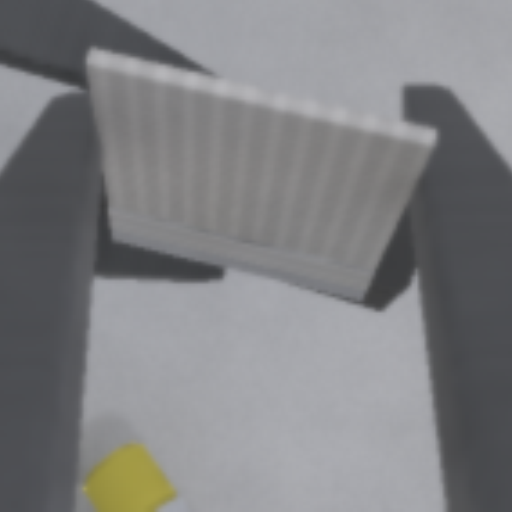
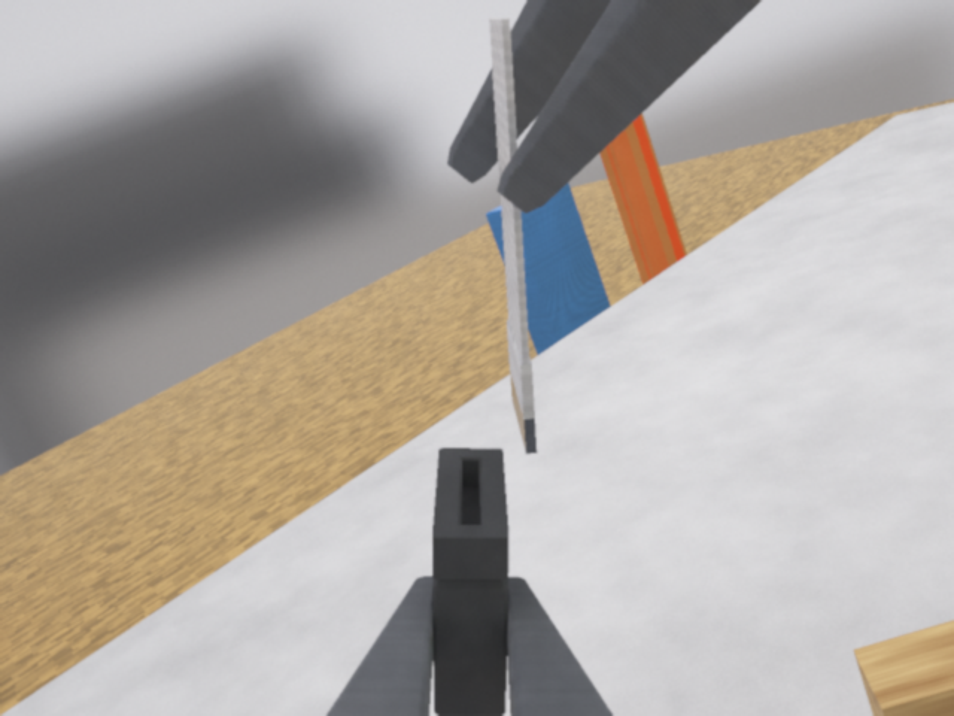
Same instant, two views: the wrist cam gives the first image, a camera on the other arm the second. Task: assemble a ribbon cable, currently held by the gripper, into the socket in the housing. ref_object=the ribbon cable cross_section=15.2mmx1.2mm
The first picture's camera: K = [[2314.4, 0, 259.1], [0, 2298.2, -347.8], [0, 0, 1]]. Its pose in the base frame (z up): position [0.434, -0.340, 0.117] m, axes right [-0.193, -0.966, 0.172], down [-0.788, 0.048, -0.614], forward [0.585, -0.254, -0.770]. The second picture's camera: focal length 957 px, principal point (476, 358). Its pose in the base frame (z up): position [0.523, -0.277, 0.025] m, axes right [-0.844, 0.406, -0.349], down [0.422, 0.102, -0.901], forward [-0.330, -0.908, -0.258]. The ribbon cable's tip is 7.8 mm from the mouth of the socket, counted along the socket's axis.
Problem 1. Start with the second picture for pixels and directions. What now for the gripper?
Swing the ribbon cable's rear end 4° right, pivoting on its leading end. Roll it 3° clockwise, as seen from its rear end. Shift the ribbon cable 5.9 mm left and 0.6 mm toward the camera. Then slide it straight in.
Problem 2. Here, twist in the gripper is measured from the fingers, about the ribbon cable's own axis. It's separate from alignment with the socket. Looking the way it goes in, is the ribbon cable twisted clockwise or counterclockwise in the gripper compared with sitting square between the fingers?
It's twisted clockwise in the gripper.
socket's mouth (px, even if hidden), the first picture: (259, 177)
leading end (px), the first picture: (239, 260)
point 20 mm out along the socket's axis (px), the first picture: (264, 135)
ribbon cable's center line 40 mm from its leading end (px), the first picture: (258, 112)
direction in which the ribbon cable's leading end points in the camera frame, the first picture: [-0.03, 0.40, 0.91]
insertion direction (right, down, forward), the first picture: [-0.01, 0.33, 0.94]
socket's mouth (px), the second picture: (470, 488)
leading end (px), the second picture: (523, 424)
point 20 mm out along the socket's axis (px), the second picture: (471, 322)
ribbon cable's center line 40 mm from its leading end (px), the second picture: (500, 52)
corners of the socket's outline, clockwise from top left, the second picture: (462, 458), (479, 458), (480, 523), (460, 523)
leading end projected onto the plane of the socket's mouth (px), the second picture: (522, 487)
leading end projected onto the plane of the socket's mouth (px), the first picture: (238, 270)
